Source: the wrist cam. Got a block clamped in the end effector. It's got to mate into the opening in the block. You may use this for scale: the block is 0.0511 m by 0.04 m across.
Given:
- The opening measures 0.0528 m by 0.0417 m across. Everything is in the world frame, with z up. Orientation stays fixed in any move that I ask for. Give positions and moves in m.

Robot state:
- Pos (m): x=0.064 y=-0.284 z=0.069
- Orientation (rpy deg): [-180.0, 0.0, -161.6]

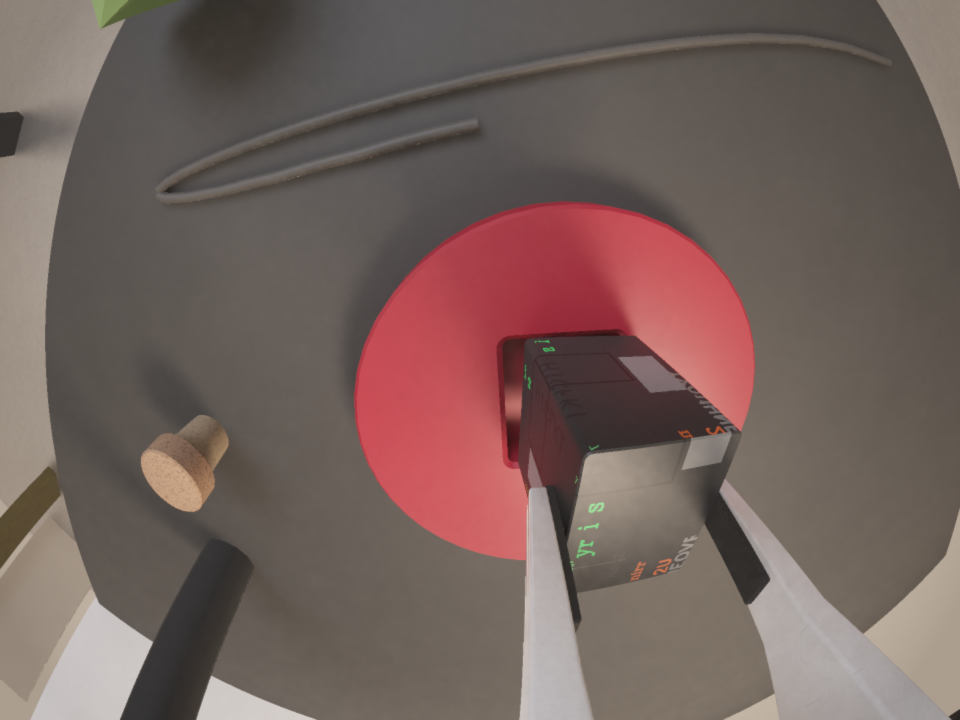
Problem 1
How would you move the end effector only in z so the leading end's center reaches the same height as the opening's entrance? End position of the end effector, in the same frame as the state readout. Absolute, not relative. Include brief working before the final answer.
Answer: Now at x=0.064 y=-0.284 z=0.069
Move by x=0.000 y=0.000 z=-0.003
x: 0.064 + 0.000 = 0.064
y: -0.284 + 0.000 = -0.284
z: 0.069 - 0.003 = 0.066
=> x=0.064 y=-0.284 z=0.066
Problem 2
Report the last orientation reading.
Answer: [-180.0, 0.0, -161.6]
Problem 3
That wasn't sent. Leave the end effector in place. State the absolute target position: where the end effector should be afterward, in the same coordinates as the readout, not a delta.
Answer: x=0.064 y=-0.284 z=0.069
